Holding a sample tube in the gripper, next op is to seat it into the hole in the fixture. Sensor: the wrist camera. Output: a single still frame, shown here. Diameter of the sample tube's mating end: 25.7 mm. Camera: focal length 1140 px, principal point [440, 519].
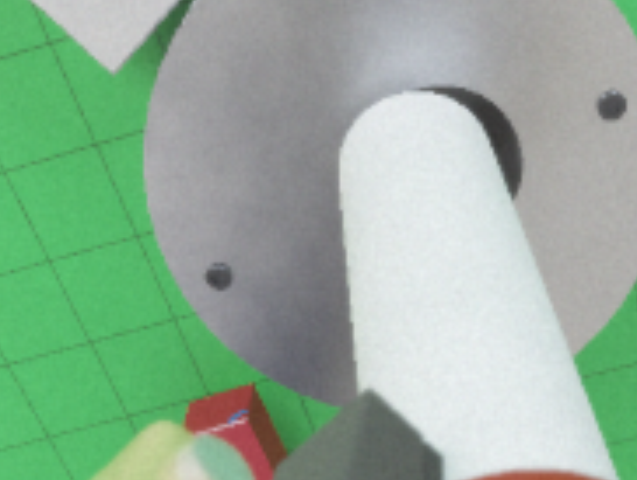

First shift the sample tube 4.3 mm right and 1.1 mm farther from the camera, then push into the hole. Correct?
Not yet. Tilt the sample tube's back end 3° left and 3° closer to the camera, pivoting on its tip. Then make that move, and guide it straight in.
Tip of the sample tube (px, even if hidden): [415, 168]
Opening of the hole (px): [441, 169]
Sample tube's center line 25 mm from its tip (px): [430, 231]
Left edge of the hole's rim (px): [360, 178]
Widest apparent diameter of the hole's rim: 163 px
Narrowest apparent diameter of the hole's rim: 159 px
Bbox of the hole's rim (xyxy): [360, 85, 522, 246]
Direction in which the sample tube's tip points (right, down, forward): [-0.10, -0.62, 0.78]
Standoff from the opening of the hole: 1.0 mm
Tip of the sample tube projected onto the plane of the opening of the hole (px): [415, 166]
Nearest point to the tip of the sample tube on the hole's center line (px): [441, 171]
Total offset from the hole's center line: 4.4 mm
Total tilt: 4°
